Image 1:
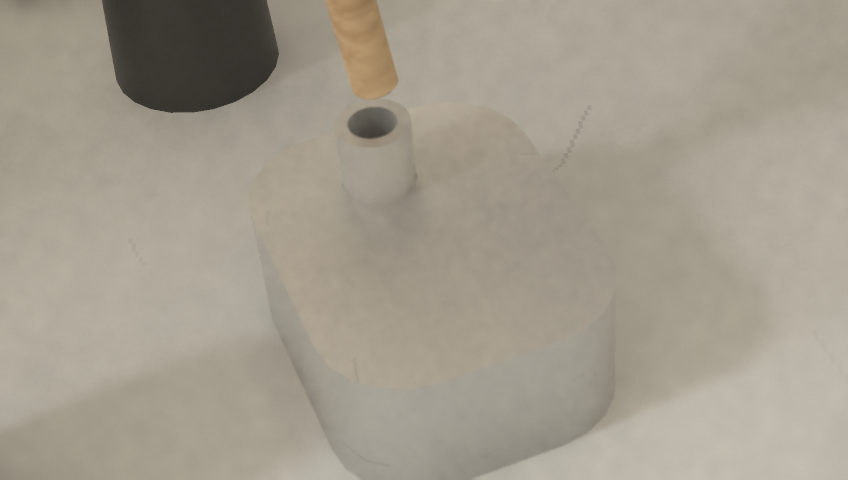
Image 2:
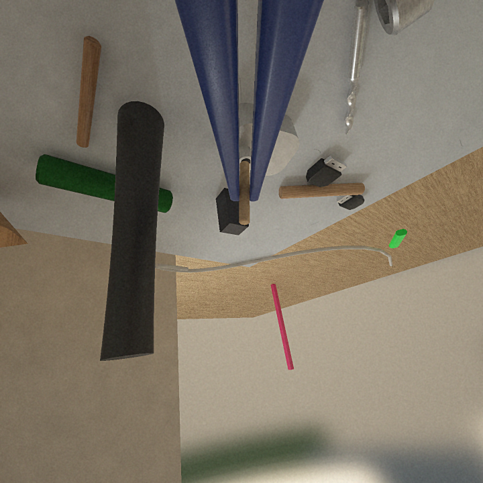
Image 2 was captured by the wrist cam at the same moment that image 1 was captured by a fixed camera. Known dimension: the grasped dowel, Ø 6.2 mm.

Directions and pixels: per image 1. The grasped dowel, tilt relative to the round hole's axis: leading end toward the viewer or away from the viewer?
Toward

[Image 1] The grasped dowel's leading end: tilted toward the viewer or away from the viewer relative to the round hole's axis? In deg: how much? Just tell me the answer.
5° toward

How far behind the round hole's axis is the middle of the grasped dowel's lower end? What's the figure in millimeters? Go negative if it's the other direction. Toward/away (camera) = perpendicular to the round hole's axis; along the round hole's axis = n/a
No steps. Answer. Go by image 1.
2.5

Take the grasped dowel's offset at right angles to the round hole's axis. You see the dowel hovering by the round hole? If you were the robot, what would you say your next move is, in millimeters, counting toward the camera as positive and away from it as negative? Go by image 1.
+2.5 mm

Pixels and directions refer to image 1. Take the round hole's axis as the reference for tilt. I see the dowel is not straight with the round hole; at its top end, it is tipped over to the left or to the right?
It is tipped to the left.
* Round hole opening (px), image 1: (372, 122)
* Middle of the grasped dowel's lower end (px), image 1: (376, 88)
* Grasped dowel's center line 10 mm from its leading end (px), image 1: (357, 23)
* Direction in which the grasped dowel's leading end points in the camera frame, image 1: [0.22, 0.76, 0.62]
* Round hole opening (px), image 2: (245, 162)
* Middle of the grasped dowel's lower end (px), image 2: (244, 163)
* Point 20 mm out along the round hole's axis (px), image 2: (250, 186)
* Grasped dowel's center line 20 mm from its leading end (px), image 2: (244, 189)
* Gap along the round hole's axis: 3.6 mm
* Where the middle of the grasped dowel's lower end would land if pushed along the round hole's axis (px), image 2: (243, 159)
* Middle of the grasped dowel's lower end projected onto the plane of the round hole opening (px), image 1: (378, 109)
